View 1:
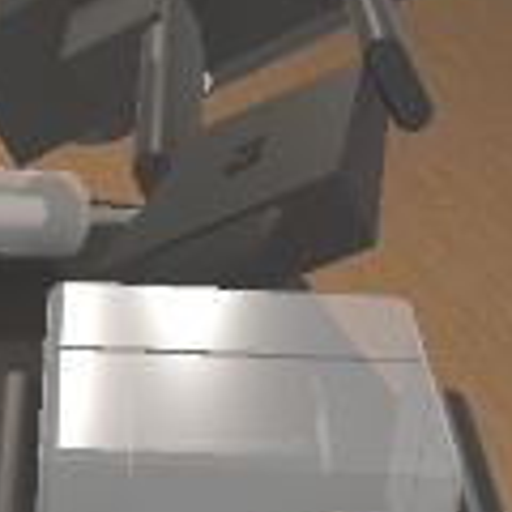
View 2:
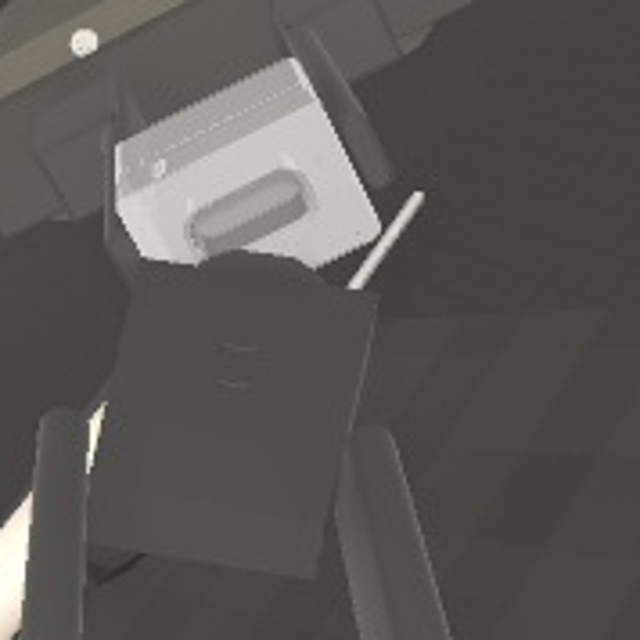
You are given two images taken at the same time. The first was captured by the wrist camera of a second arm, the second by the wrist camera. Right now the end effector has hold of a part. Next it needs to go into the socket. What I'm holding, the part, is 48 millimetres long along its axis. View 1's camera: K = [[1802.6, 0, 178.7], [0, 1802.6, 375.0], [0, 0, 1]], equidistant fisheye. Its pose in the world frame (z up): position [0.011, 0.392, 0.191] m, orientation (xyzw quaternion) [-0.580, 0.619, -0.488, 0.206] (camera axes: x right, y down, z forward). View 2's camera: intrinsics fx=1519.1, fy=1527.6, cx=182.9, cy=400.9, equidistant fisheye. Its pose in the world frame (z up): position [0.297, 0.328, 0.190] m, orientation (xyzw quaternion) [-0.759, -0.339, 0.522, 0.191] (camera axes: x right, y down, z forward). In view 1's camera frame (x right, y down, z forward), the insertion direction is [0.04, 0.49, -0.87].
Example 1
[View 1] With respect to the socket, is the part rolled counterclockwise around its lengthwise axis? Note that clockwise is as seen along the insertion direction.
no

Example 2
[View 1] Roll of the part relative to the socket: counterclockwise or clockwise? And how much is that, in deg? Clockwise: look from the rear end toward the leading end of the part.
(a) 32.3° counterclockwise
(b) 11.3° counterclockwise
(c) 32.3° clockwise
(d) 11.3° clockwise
c

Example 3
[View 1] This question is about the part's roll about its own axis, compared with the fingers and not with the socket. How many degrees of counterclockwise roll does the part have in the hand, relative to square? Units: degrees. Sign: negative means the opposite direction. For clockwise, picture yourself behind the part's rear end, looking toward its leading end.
+0.3

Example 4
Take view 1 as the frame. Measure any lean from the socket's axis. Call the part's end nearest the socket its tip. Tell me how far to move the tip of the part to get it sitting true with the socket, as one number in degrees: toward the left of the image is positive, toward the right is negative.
-13.6°

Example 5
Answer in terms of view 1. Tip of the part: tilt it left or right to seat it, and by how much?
Right by 13.6°

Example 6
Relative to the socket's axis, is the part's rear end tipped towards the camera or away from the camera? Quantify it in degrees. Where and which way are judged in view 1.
3.1° away
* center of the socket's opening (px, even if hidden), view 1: (223, 399)
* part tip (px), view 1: (212, 301)
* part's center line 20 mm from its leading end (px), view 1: (251, 213)
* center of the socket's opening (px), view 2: (250, 218)
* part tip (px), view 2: (264, 267)
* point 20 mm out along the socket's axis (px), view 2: (268, 279)
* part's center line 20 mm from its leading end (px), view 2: (242, 362)
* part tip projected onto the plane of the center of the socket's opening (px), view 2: (250, 218)
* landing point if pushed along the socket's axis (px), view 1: (223, 398)
